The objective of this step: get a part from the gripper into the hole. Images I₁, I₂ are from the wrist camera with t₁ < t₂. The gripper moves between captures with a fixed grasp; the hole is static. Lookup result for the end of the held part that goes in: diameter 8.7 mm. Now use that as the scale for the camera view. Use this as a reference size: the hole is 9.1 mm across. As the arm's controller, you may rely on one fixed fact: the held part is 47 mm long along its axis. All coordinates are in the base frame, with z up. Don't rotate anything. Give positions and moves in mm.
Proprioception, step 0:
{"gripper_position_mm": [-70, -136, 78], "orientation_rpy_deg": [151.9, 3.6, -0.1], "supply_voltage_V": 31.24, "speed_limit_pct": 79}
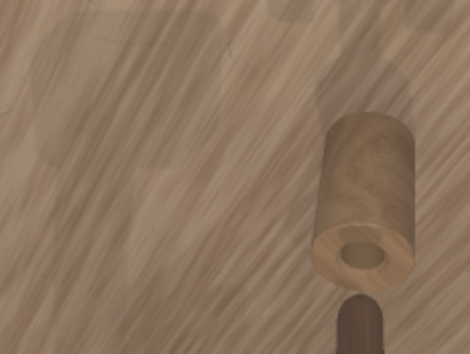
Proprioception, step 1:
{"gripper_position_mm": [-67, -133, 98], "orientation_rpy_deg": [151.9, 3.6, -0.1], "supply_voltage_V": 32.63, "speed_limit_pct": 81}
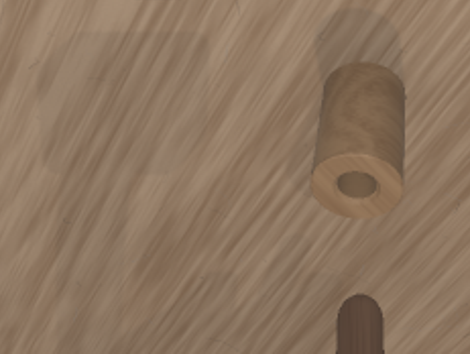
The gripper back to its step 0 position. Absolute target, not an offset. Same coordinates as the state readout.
[-70, -136, 78]
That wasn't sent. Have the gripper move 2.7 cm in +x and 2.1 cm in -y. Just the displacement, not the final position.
[27, -21, 0]
